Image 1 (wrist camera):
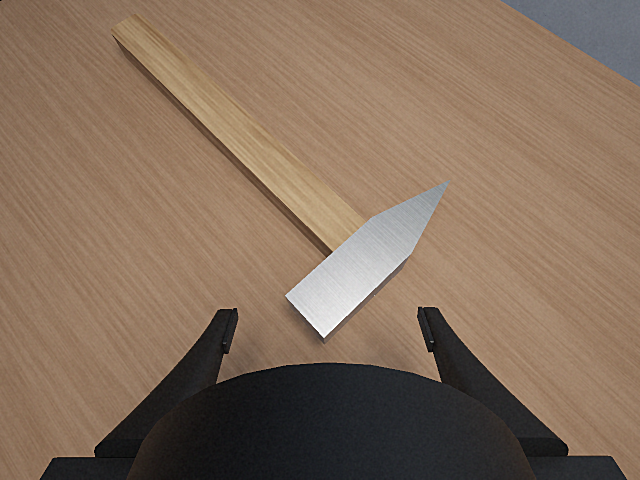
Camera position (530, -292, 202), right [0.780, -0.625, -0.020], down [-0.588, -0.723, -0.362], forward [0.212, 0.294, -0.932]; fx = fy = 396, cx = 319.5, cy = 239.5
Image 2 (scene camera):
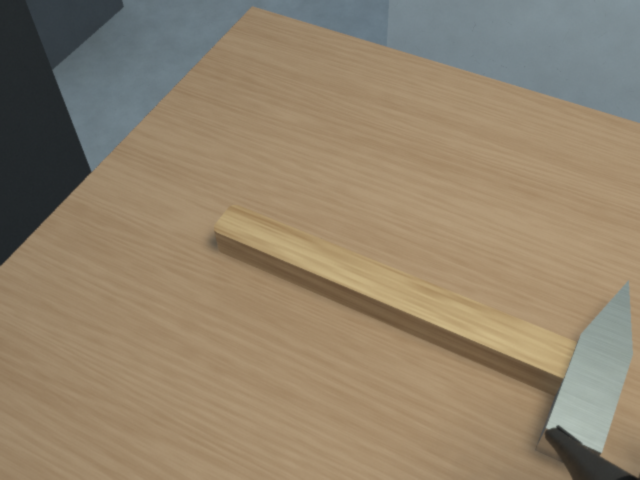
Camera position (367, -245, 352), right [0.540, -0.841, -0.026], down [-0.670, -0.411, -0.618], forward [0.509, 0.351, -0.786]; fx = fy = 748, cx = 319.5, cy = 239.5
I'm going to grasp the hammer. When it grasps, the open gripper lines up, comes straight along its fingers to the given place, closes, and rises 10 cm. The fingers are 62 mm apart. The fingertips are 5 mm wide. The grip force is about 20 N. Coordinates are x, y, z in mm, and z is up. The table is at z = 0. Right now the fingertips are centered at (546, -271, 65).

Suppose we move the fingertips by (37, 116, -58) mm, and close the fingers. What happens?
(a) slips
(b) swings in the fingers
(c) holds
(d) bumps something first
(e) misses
b
